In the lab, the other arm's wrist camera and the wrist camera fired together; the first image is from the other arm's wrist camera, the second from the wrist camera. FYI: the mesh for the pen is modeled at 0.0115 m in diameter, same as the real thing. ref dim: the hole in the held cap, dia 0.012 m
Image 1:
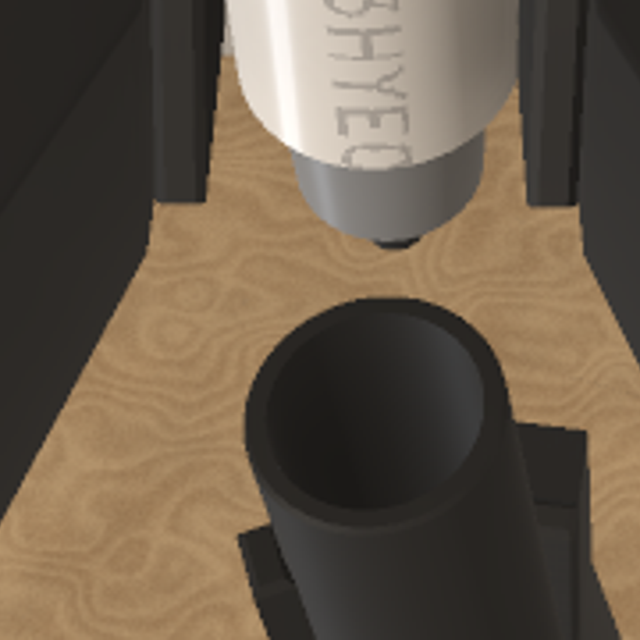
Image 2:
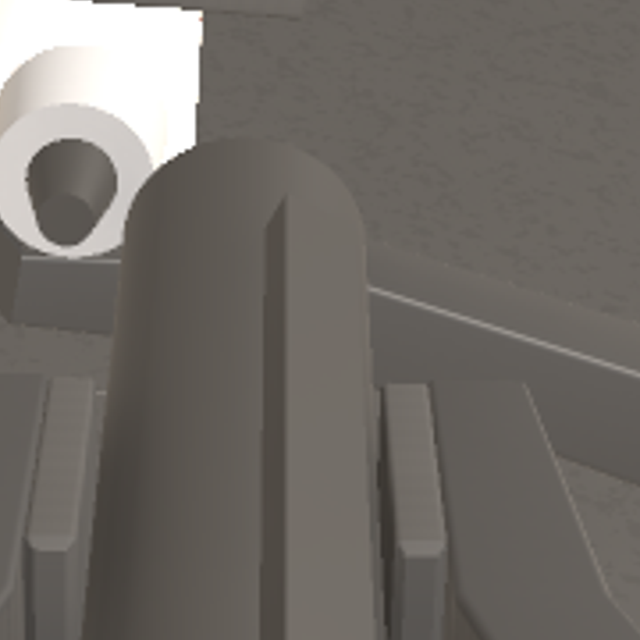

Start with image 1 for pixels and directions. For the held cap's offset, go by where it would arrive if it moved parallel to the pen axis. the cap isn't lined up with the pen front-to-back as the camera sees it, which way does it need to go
back, away from the camera
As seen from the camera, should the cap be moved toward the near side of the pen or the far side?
far
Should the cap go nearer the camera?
No
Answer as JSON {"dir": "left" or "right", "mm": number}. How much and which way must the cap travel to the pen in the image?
{"dir": "right", "mm": 2.2}
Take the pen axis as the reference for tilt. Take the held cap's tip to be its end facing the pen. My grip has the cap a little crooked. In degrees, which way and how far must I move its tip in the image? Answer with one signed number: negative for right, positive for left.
-5°
